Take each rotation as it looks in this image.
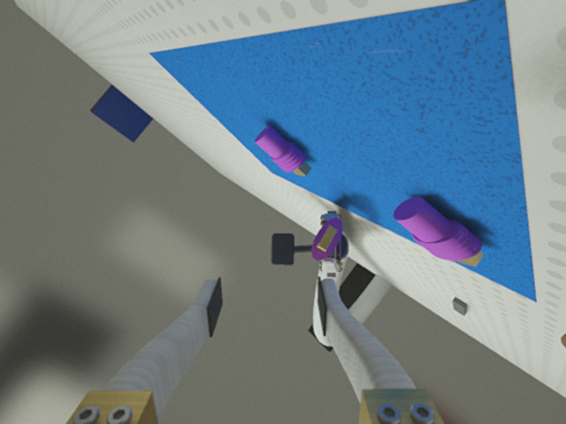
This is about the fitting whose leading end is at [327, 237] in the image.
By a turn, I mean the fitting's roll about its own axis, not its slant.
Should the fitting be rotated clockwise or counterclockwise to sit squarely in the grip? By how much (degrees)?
counterclockwise, 29.6°
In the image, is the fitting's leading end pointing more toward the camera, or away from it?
toward
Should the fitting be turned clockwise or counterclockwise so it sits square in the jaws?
counterclockwise
